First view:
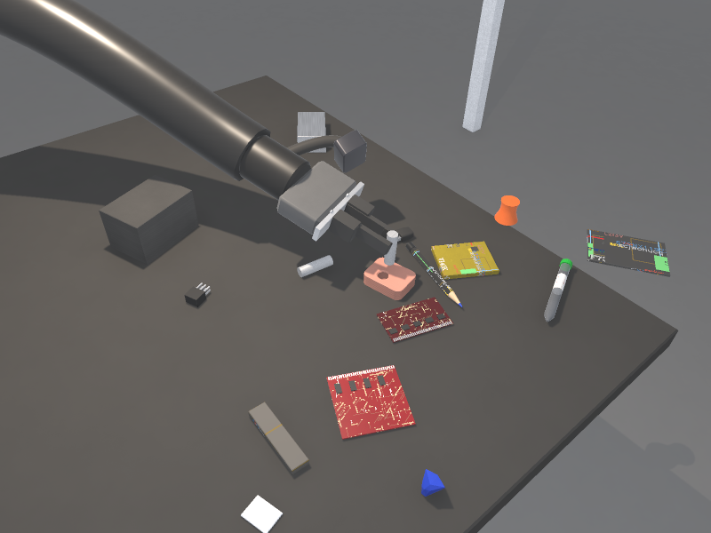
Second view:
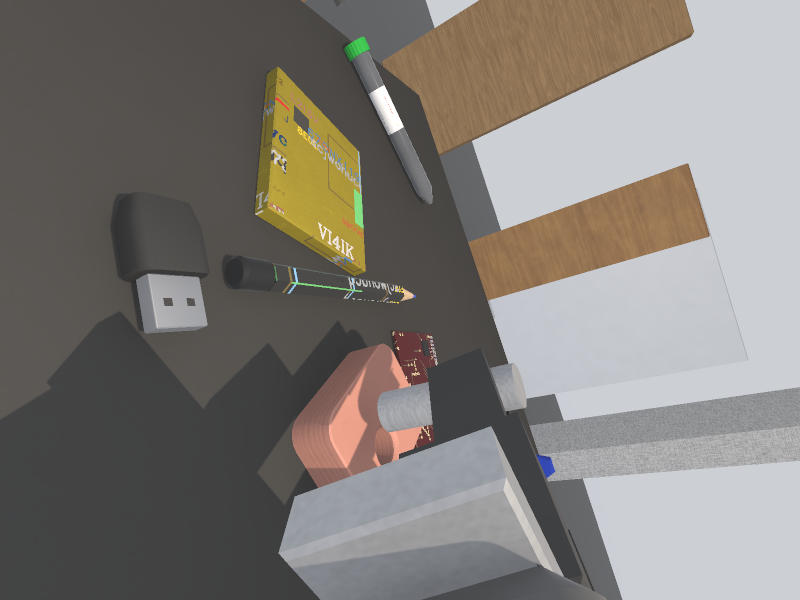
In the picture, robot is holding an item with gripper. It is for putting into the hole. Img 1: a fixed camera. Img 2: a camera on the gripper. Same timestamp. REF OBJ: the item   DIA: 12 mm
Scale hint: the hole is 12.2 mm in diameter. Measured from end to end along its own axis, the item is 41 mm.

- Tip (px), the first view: [389, 261]
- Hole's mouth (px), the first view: [383, 274]
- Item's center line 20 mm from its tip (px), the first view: [390, 248]
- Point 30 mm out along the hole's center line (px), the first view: [384, 254]
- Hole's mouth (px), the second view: [387, 446]
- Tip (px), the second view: [387, 411]
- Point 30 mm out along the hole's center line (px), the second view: [473, 434]
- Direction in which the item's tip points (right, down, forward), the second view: [-0.88, 0.28, 0.39]
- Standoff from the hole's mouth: 8.0 mm
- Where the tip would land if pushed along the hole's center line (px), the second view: [366, 415]
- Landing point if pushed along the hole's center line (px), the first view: [388, 267]
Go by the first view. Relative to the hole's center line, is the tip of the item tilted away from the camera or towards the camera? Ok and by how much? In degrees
1.3° away
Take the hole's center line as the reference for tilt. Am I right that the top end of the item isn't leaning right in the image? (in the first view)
No
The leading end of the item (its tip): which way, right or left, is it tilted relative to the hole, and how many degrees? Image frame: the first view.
Left, 1.6°
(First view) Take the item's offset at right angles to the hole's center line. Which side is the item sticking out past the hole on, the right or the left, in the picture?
right
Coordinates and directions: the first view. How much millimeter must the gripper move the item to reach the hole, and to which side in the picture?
5.4 mm to the left
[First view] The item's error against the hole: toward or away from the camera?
Away
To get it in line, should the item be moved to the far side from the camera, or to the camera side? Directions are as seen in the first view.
To the camera side, 13.5 mm.
